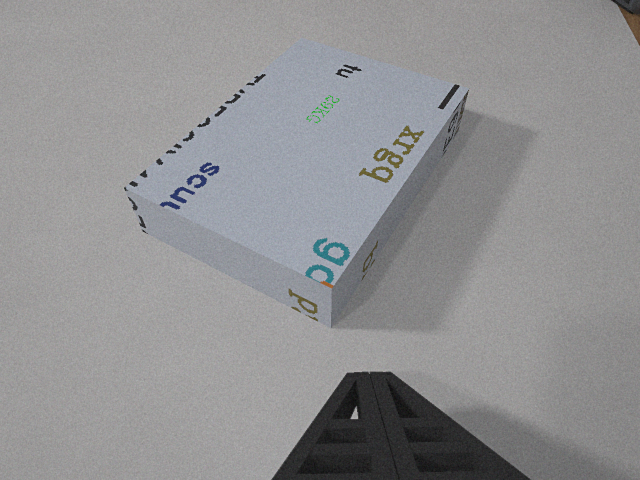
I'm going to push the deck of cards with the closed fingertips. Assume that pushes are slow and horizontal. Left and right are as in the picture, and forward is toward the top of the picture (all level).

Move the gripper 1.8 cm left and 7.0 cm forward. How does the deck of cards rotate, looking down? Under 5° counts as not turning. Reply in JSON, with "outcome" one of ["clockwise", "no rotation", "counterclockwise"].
{"outcome": "clockwise"}

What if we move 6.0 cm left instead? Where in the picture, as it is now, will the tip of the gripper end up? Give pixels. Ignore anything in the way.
(76, 384)
